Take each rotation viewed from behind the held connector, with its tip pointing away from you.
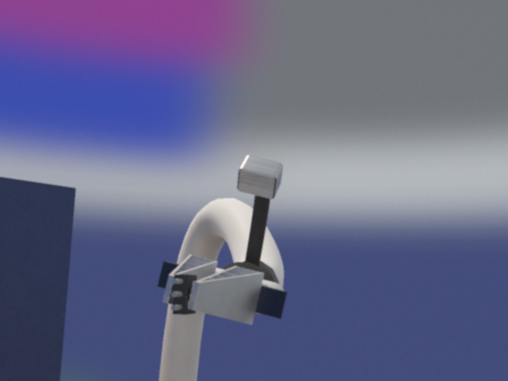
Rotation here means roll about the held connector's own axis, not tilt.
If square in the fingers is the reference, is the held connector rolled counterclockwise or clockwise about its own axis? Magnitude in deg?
clockwise, 13°
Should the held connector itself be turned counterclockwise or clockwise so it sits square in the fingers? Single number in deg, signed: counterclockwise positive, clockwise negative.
13
